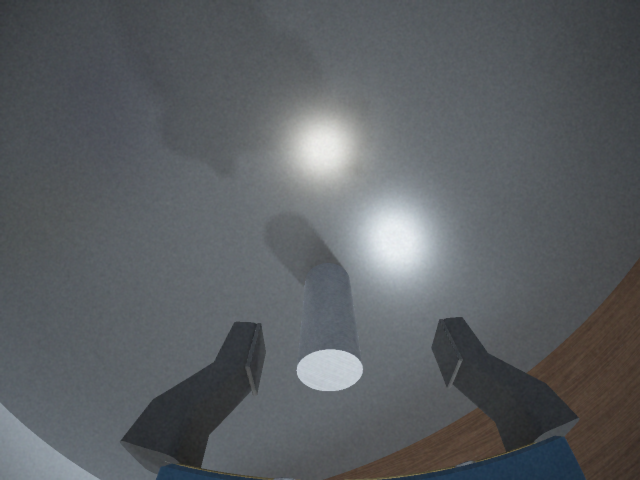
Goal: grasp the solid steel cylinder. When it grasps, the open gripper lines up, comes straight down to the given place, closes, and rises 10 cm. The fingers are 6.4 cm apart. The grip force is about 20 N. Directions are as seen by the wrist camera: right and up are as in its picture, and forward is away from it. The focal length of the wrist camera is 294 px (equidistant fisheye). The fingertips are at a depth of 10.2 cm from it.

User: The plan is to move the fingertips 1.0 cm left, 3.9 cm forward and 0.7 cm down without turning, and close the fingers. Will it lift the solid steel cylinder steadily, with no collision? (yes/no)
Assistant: no

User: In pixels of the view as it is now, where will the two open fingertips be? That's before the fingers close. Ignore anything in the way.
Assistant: (259, 326) and (386, 325)

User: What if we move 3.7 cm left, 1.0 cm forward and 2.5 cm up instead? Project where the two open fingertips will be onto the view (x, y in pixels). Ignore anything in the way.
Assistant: (180, 266) and (335, 267)

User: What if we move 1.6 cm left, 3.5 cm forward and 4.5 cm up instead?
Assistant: (243, 221) and (378, 220)

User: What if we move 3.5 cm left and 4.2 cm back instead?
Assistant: (115, 372) and (358, 396)

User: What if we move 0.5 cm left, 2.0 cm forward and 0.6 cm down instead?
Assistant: (261, 335) and (407, 333)

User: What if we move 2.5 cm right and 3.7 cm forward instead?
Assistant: (328, 314) and (452, 308)

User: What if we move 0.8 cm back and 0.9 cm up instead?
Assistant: (258, 318) and (444, 314)

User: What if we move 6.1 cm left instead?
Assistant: (127, 324) and (271, 337)

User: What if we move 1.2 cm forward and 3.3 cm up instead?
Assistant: (267, 246) and (427, 245)
